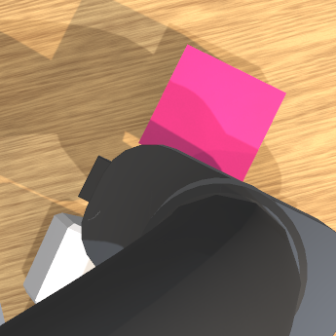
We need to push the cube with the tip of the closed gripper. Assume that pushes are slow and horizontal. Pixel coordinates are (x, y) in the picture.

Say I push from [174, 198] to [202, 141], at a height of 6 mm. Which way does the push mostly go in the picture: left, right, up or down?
up

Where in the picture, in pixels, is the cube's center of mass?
[212, 119]

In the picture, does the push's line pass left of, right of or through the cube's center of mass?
Through it

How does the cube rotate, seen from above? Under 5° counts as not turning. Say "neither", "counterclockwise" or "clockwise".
neither
